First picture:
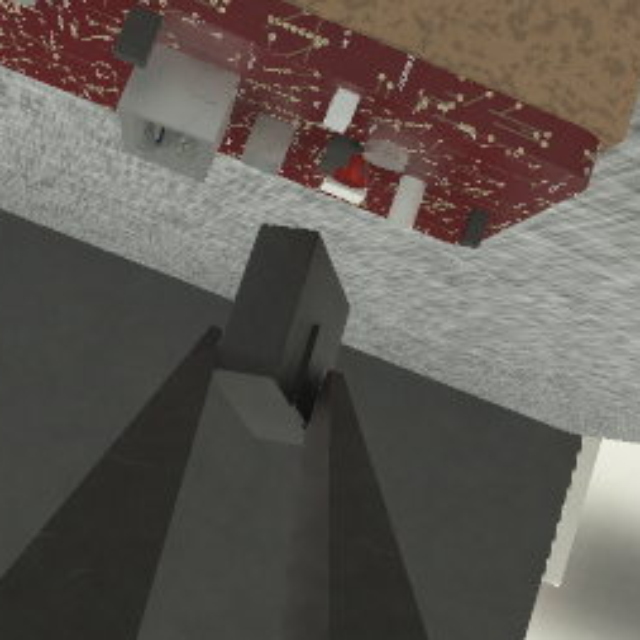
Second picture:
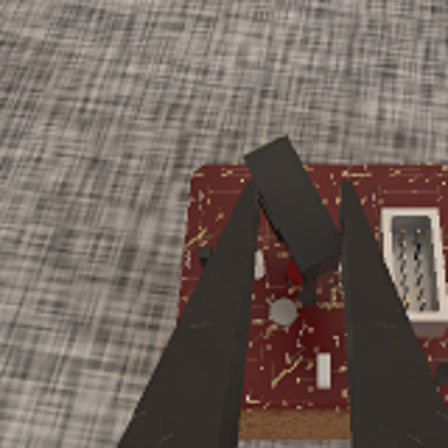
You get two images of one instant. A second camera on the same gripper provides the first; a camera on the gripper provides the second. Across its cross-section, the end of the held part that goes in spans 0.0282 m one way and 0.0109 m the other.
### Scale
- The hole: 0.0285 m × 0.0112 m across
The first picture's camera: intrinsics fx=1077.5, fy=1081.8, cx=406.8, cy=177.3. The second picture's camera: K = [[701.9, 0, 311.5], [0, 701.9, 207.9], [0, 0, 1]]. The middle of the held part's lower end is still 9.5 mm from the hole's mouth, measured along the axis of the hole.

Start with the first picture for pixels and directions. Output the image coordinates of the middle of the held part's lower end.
(308, 267)

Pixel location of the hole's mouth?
(164, 147)

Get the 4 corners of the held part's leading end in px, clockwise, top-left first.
(258, 222), (319, 229), (352, 308), (297, 300)

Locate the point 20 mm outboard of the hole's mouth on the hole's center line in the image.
(118, 256)

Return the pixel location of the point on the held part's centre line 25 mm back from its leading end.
(267, 398)

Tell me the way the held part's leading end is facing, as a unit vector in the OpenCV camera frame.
[0.22, -0.82, 0.52]

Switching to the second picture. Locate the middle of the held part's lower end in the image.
(299, 226)

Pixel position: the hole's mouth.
(414, 262)

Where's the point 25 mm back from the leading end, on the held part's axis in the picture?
(294, 203)

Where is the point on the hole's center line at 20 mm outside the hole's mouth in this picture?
(424, 226)

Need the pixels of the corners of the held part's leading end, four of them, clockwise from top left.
(256, 189), (293, 171), (342, 264), (305, 284)

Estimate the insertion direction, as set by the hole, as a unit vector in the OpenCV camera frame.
[0.00, 0.50, 0.86]

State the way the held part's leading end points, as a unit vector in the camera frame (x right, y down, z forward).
[0.02, 0.23, 0.97]

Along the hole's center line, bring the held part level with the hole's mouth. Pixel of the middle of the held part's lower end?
(299, 243)

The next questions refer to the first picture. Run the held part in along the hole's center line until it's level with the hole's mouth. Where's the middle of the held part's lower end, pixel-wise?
(326, 218)

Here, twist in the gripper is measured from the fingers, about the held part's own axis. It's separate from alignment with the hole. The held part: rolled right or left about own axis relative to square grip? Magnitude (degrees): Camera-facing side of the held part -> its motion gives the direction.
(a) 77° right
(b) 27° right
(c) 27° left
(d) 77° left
c

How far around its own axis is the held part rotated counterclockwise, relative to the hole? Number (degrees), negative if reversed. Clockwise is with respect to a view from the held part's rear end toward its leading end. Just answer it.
27

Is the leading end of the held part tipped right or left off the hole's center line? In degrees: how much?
Left, 1°

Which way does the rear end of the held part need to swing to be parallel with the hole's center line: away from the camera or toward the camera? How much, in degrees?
Away, 17°

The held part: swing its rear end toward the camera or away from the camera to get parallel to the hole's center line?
Away

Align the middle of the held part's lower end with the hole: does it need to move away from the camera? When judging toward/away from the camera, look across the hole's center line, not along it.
No

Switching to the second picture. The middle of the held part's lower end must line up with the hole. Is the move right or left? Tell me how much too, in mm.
Right, 31.3 mm
